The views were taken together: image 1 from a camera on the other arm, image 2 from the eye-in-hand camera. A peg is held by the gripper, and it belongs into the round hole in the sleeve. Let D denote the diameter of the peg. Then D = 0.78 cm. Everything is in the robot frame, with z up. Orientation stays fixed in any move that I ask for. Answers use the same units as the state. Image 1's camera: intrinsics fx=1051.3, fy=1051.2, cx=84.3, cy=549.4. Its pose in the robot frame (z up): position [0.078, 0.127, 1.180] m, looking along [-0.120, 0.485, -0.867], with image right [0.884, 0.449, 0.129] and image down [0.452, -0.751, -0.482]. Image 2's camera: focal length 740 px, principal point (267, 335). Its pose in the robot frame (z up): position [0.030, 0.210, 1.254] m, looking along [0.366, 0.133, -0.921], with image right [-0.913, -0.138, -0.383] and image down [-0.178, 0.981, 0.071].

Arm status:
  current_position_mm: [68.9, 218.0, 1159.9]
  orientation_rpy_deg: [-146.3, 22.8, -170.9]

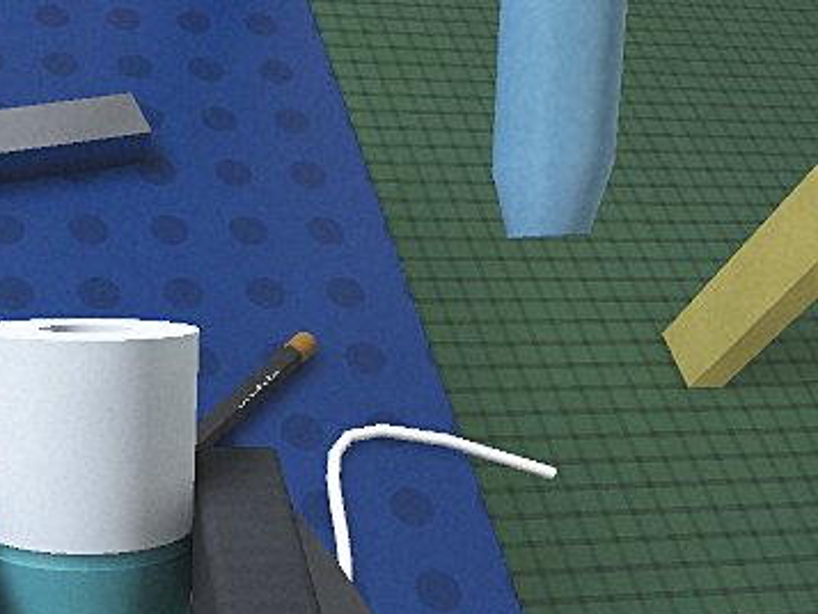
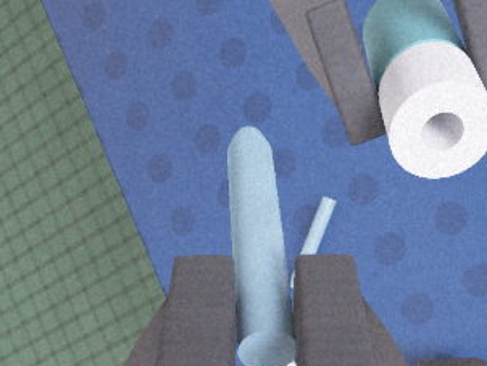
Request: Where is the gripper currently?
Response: [68.9, 218.0, 1159.9]
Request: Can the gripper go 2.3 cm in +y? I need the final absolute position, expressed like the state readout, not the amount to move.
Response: [68.9, 241.0, 1159.9]
